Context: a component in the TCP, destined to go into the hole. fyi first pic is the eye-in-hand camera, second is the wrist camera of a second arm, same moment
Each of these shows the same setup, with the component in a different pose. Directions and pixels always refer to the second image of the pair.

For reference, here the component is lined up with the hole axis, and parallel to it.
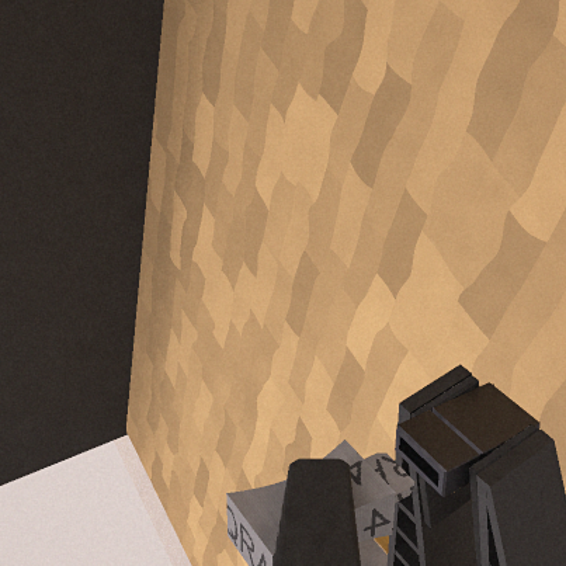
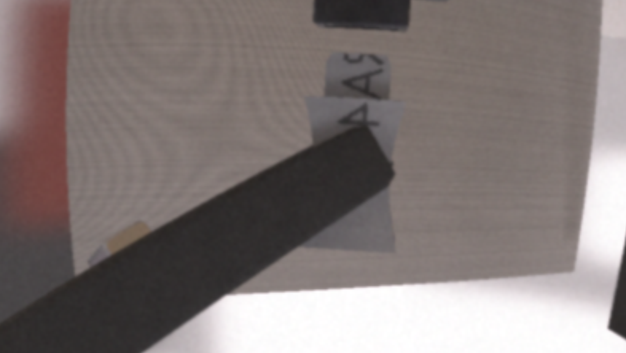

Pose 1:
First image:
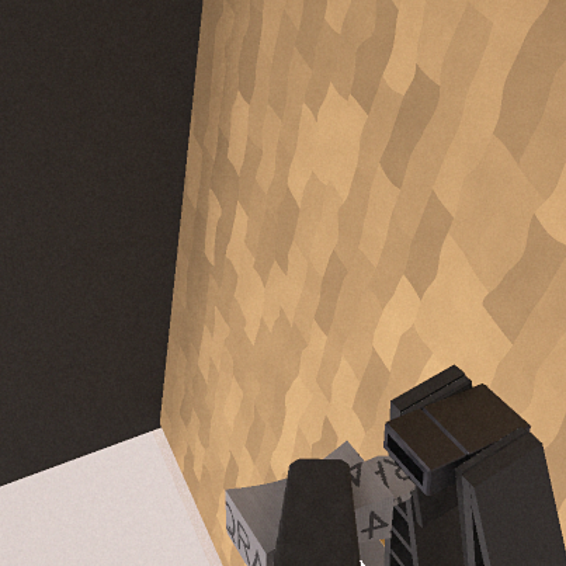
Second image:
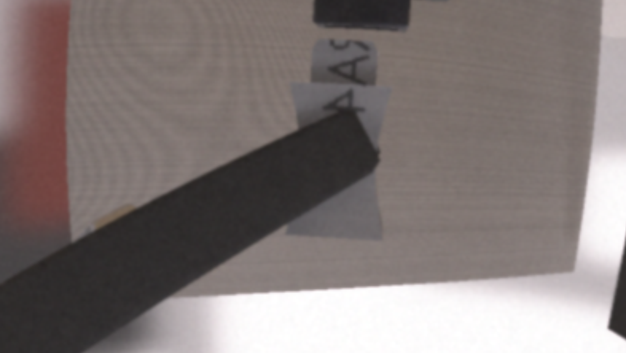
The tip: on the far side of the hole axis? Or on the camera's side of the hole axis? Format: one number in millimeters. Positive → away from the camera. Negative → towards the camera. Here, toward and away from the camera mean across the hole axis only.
0

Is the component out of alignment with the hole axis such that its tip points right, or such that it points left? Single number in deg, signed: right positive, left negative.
0

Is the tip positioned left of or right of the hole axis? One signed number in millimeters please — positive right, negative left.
-2

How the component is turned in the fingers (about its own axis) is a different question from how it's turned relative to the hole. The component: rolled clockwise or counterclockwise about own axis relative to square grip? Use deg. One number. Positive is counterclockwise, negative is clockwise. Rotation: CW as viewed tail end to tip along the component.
0

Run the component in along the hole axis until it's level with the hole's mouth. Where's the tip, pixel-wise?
[346, 26]

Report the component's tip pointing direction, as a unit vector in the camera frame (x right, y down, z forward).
[0.06, -0.96, -0.26]

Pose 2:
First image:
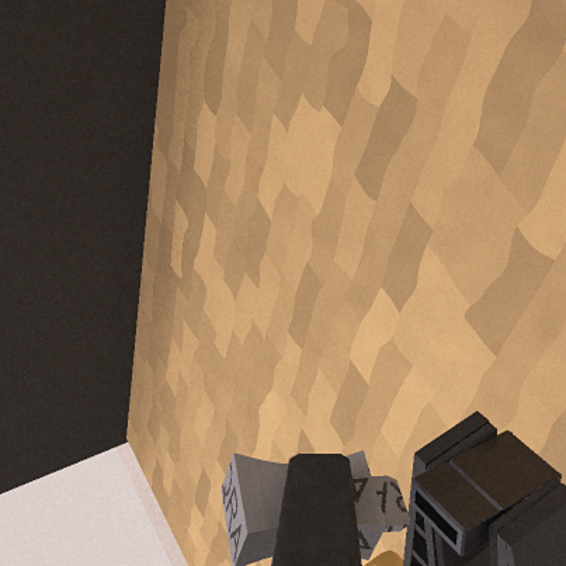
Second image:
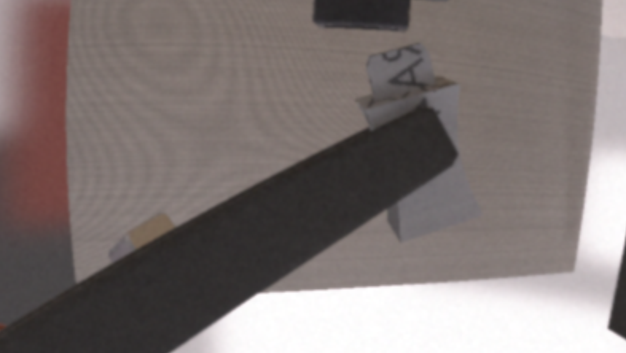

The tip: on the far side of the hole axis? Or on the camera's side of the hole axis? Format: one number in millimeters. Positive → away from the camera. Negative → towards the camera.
0

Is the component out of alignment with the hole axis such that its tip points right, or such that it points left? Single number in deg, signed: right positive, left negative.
-17

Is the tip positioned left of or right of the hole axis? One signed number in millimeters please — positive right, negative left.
5

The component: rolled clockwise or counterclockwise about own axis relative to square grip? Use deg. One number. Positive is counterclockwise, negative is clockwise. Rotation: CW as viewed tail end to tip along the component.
-10

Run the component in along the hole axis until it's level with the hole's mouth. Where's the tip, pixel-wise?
[396, 30]

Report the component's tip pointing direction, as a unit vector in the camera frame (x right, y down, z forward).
[-0.24, -0.86, -0.46]

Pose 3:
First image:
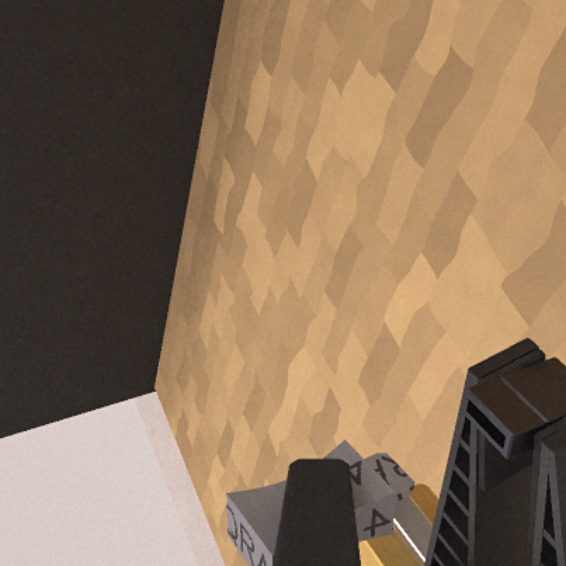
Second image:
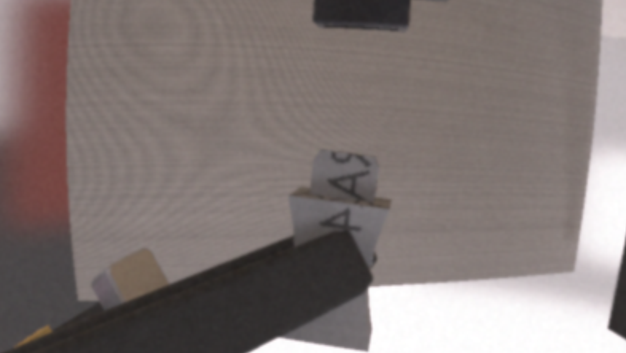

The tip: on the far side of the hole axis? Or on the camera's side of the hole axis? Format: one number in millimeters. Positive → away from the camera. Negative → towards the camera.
-2

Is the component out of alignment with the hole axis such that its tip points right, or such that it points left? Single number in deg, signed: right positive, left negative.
4

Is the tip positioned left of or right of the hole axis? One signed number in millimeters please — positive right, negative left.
-1

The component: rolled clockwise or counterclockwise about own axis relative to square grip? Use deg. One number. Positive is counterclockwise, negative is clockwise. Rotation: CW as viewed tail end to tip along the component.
0

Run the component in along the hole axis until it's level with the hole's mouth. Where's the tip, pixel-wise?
[355, 25]

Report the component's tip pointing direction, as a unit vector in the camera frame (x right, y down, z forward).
[0.13, -0.96, -0.23]

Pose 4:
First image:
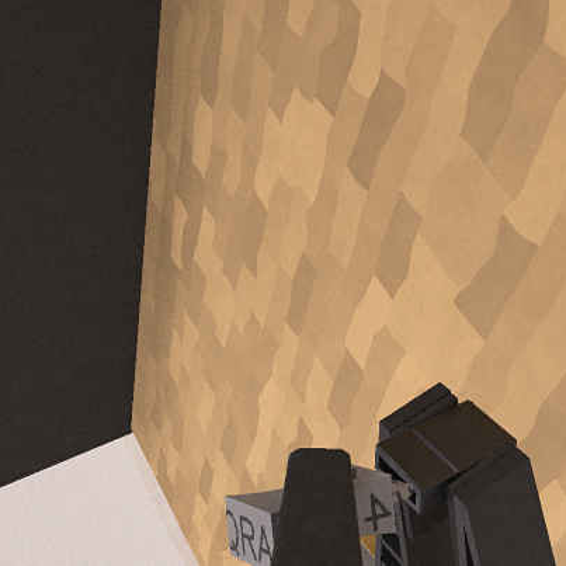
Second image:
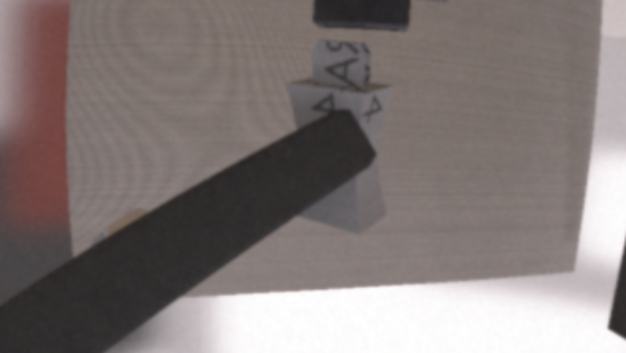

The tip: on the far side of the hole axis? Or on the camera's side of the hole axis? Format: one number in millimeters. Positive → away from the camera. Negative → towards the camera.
3

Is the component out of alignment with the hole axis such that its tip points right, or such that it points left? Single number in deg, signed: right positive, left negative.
-1

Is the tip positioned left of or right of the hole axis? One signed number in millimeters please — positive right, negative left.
-3

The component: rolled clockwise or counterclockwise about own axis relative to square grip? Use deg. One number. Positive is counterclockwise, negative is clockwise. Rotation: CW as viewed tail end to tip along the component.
28

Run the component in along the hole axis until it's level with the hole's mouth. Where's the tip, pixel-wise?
[342, 28]

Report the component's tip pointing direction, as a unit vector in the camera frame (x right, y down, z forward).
[0.05, -0.90, -0.44]
